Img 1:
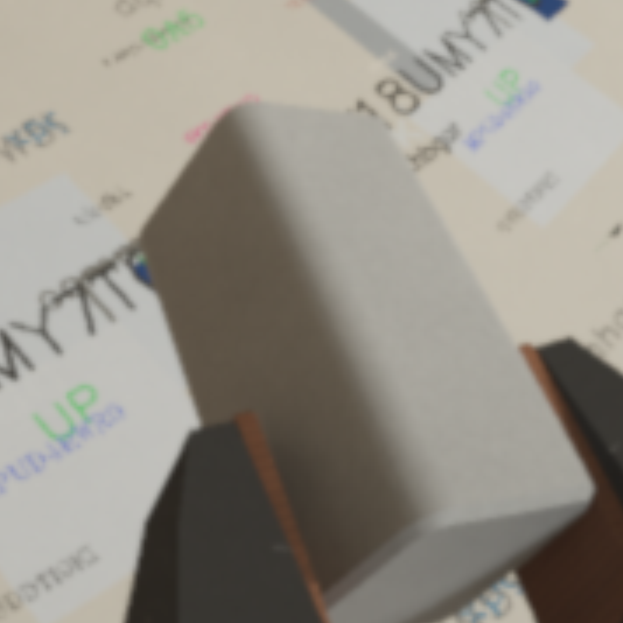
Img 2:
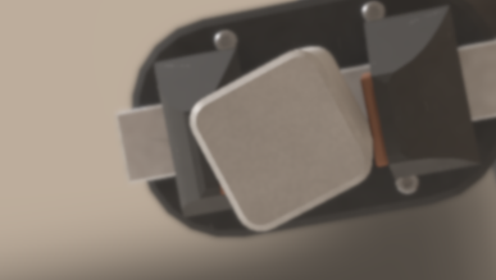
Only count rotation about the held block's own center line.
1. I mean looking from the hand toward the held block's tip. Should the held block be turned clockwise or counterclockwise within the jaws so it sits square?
Counterclockwise
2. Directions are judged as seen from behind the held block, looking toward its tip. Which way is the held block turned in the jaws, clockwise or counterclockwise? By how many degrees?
Clockwise, 18 deg
